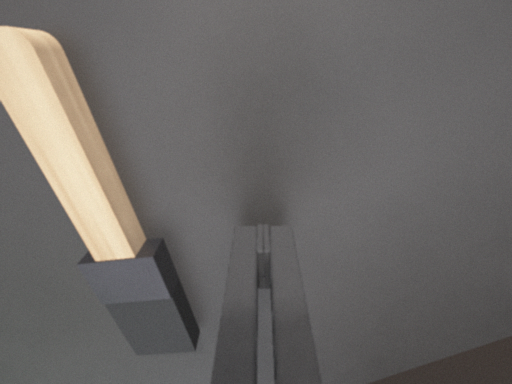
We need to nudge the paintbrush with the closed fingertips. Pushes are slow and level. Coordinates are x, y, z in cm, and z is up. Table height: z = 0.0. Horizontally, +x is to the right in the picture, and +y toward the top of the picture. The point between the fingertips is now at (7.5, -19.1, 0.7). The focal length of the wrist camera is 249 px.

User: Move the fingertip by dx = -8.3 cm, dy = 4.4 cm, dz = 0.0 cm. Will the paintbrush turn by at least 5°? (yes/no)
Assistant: yes

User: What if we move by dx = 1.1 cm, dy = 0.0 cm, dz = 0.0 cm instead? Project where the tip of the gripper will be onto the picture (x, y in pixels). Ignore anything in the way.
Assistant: (287, 242)

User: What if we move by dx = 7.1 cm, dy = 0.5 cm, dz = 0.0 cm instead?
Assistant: (429, 234)
